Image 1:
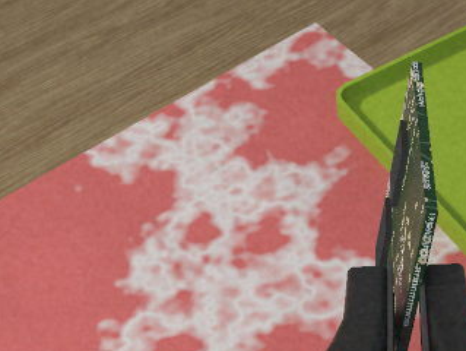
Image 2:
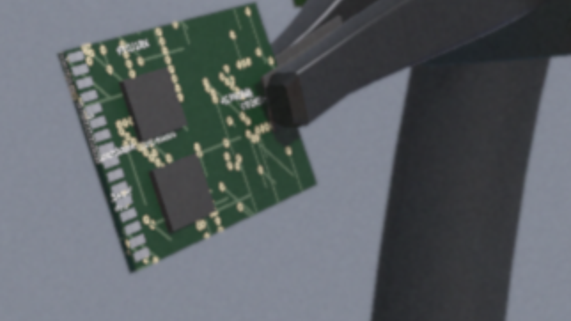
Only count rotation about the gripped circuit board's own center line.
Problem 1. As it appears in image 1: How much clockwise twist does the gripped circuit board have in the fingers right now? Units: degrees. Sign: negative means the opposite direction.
12.2
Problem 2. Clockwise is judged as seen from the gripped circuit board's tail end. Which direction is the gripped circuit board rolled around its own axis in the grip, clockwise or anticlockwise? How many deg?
Clockwise, 12.2°
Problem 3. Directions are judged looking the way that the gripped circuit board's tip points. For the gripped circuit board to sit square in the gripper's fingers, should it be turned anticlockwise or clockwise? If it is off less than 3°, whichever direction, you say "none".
Anticlockwise
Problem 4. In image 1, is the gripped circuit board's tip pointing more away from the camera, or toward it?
Away
